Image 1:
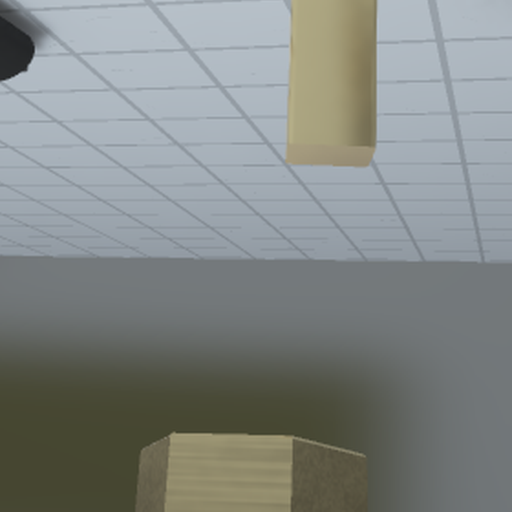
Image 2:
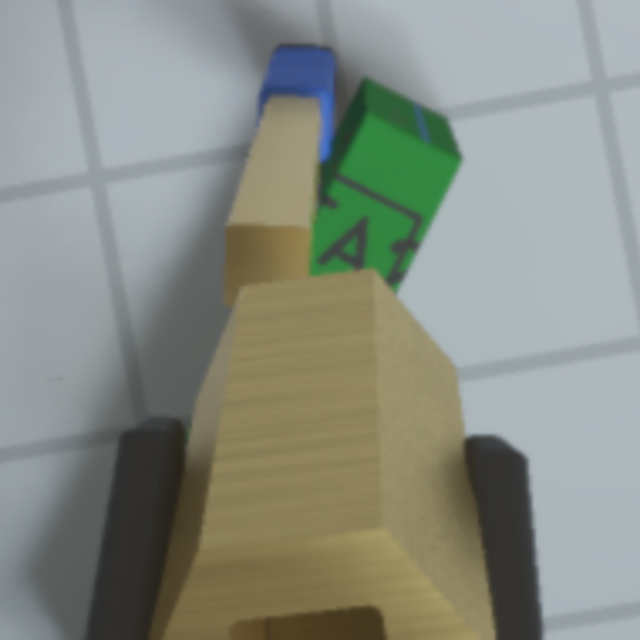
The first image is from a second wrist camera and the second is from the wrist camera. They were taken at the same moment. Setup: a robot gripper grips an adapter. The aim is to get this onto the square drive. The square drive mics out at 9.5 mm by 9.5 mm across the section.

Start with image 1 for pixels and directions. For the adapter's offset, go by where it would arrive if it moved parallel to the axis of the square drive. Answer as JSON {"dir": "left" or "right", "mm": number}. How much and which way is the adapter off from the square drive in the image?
{"dir": "left", "mm": 7.2}
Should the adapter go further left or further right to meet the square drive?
right
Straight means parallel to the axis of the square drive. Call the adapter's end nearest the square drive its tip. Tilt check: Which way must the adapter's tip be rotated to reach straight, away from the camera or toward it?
The tip must be rotated 9° toward the camera.
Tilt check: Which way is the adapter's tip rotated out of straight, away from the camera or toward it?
The tip is rotated 9° away from the camera.
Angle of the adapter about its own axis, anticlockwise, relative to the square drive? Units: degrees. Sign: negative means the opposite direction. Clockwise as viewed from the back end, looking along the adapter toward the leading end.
11
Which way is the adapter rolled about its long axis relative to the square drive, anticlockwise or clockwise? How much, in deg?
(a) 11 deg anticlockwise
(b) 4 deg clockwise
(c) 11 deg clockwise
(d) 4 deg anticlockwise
a
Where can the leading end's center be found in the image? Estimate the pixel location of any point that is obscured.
(251, 451)
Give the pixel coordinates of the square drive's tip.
(329, 155)
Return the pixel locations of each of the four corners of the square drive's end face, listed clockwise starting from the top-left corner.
(287, 143), (376, 147), (367, 167), (285, 163)
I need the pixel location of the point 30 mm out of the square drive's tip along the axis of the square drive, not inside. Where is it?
(323, 442)
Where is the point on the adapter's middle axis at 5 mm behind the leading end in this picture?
(249, 503)
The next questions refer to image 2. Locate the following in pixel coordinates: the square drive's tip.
(266, 266)
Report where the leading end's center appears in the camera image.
(325, 380)
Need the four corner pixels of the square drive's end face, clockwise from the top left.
(226, 222), (309, 227), (306, 310), (223, 306)
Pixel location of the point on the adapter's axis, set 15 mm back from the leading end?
(322, 489)
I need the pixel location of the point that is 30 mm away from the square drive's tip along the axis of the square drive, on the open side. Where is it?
(246, 372)
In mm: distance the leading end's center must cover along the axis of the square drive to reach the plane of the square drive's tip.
31.2 mm
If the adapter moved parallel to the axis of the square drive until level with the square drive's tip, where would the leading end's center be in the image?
(330, 268)
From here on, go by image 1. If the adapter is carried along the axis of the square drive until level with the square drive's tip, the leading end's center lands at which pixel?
(263, 153)
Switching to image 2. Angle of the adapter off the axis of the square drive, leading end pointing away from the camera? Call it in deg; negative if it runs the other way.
-9
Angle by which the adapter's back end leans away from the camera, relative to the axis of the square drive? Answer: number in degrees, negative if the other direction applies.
9
